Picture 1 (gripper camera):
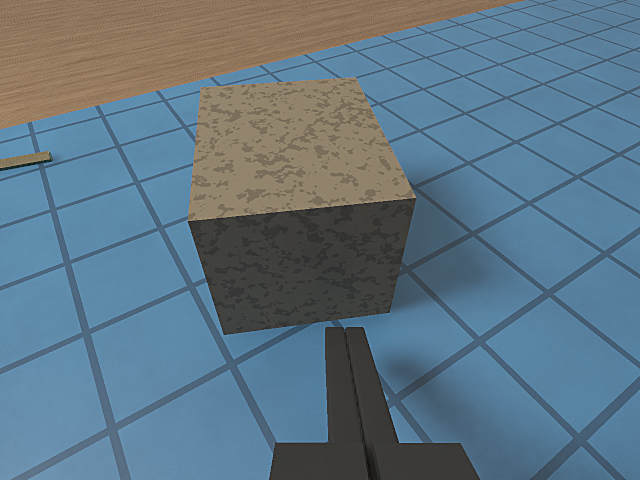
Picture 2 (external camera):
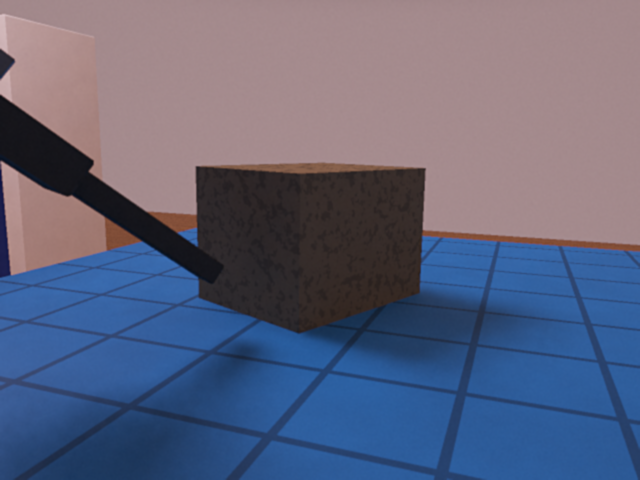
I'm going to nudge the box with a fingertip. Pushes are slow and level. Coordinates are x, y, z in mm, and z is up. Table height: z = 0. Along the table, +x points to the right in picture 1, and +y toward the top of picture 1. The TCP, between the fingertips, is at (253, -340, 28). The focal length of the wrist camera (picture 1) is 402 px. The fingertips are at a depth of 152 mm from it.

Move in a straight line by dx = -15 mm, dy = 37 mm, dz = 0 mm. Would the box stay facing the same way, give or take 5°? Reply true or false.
true

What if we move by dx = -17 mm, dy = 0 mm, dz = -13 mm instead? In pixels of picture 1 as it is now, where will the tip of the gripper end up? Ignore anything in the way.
(301, 355)

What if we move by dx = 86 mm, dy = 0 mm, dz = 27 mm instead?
(607, 297)
